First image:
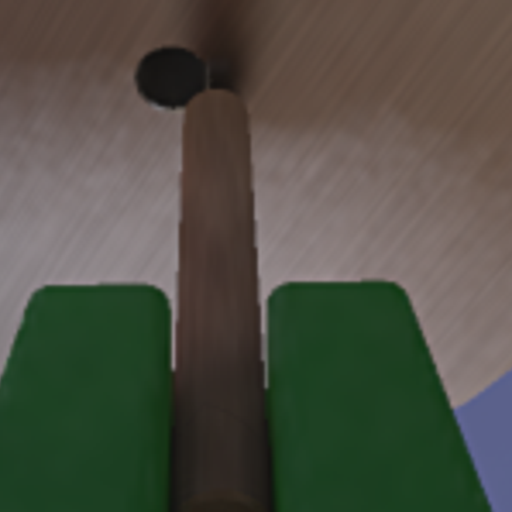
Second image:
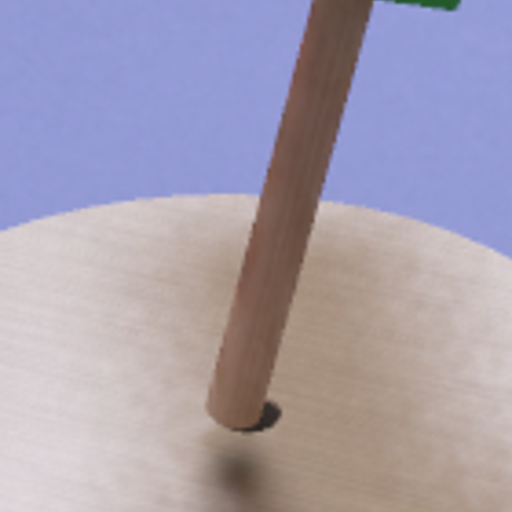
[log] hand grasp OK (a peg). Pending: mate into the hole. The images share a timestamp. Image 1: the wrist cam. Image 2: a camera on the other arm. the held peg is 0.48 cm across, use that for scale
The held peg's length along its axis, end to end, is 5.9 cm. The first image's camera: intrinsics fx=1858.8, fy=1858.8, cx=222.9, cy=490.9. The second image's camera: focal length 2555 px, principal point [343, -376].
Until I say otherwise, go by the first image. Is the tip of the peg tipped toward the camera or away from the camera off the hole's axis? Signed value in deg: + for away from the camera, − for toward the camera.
14

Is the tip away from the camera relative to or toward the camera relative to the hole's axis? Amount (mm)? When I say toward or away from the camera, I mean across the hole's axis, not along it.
Away, 1.3 mm

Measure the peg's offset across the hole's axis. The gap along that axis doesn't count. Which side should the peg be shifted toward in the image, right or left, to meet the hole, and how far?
Left, 3.5 mm

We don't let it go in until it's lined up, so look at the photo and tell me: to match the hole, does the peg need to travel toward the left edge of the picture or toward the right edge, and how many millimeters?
Toward the left edge, 3.5 mm

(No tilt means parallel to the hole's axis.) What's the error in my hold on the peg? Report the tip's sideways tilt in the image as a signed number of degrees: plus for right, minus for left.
-2°

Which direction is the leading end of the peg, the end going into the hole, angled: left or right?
left
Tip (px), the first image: [216, 119]
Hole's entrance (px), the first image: [172, 80]
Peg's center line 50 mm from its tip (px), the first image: [220, 448]
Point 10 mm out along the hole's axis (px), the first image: [161, 155]
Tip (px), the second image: [232, 413]
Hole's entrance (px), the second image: [249, 413]
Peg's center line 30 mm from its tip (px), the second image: [314, 106]
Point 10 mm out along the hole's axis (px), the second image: [247, 311]
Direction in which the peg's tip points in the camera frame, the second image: [-0.24, 0.92, 0.31]
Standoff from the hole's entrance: 2.4 mm
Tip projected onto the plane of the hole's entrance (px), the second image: [232, 438]
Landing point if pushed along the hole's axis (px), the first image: [217, 102]
